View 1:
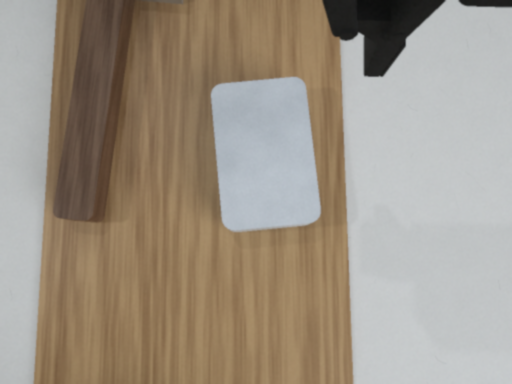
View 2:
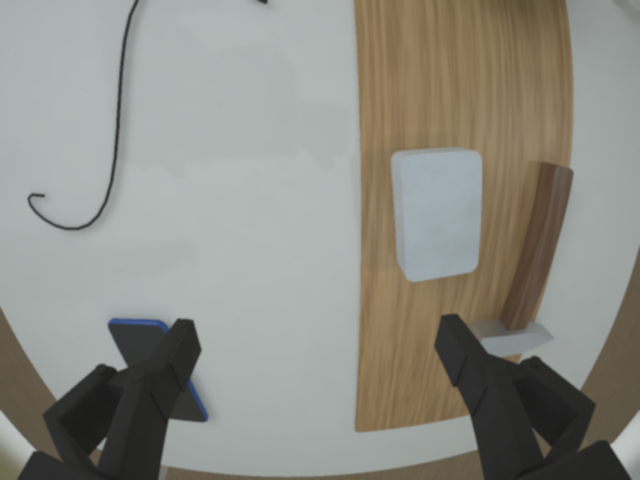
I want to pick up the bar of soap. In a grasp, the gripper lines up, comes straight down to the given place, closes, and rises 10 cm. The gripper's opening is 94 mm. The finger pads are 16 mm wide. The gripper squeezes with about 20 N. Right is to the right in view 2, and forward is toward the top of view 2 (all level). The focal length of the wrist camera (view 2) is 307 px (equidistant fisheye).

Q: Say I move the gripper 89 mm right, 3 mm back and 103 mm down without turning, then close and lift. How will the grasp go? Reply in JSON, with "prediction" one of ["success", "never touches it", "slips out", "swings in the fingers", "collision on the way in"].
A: {"prediction": "success"}

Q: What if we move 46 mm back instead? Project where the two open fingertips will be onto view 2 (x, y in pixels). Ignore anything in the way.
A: (220, 407) and (415, 403)

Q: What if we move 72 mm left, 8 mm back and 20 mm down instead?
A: (95, 309) and (261, 320)

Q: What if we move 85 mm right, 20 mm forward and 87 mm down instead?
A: (378, 216) and (506, 217)

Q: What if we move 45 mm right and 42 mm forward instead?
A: (311, 233) and (552, 230)
